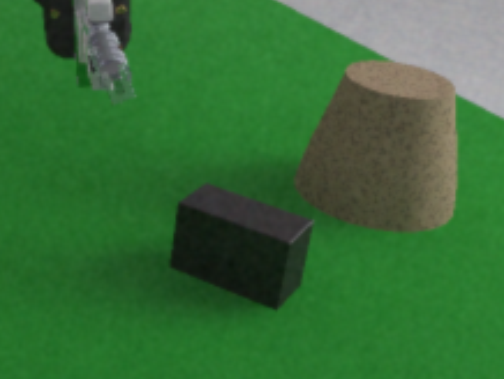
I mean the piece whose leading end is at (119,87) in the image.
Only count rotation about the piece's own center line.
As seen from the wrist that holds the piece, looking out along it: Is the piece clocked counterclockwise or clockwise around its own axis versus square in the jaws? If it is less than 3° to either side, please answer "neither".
clockwise

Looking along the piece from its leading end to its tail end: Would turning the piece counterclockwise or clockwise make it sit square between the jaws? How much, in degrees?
clockwise, 18°

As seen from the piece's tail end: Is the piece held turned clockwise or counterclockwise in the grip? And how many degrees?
clockwise, 18°
